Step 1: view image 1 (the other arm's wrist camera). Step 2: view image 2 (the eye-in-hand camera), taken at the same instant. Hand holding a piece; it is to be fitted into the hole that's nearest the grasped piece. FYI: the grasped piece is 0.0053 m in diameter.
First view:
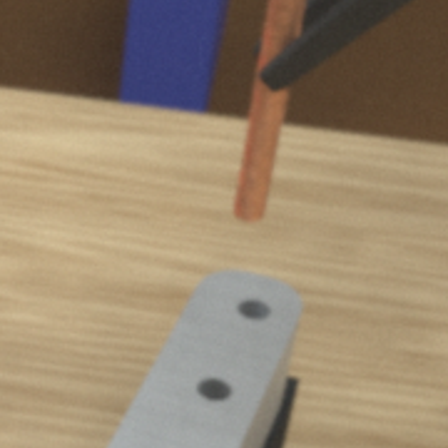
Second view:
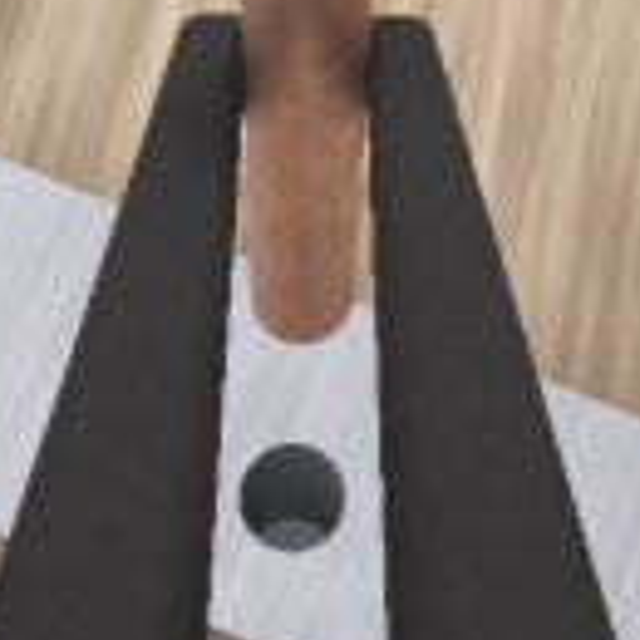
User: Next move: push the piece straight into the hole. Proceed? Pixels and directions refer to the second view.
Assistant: Yes. It's lined up and straight, so slide it straight in.
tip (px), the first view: (248, 215)
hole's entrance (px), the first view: (214, 389)
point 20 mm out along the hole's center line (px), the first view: (230, 302)
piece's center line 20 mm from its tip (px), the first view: (268, 107)
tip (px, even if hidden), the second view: (302, 296)
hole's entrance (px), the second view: (292, 497)
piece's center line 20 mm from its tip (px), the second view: (304, 146)
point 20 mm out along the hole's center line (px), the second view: (293, 396)
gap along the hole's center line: 37.6 mm
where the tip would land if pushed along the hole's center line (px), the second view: (299, 504)
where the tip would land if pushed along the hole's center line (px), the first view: (216, 388)
